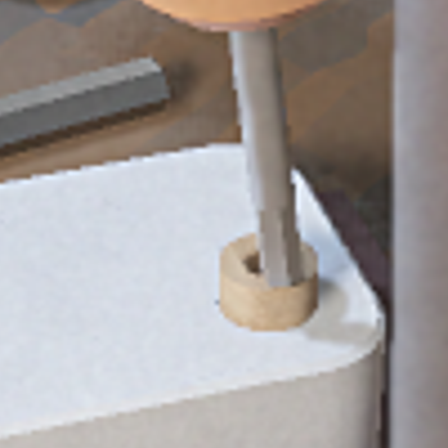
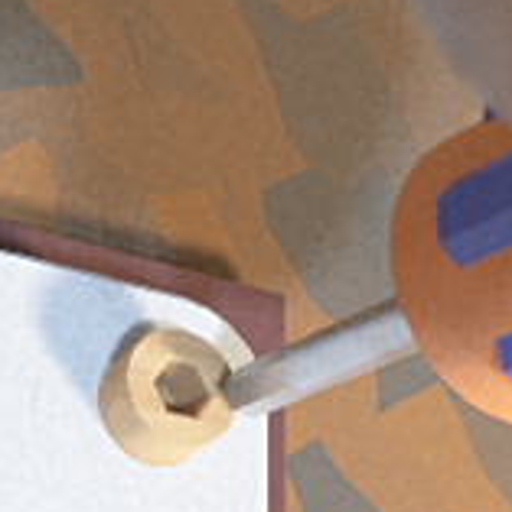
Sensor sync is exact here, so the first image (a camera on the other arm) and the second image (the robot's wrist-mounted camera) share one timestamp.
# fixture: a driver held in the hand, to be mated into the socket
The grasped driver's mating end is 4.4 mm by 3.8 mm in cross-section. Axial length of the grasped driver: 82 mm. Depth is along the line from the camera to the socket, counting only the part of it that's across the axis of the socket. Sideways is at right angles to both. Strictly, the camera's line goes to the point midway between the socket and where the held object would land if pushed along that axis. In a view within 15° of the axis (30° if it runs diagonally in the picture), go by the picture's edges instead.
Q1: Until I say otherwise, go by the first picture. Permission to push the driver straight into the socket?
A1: Not yet. Swing the driver's back end 7° right and 2° farther from the camera, pivoting on its tip. Shift the driver 1.5 mm left and 4.6 mm farther from the camera. Then push it straight in.
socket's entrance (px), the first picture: (268,260)
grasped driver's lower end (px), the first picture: (283,276)
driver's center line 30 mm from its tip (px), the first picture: (252,25)
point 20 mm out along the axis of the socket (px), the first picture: (272,95)
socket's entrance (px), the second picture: (183,386)
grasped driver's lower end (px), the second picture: (243,394)
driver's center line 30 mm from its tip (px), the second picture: (455,301)
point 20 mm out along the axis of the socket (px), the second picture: (313,296)
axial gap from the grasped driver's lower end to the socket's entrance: 1.4 mm
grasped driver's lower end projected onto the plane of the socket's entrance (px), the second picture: (234,399)
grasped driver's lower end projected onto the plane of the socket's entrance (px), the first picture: (282,288)
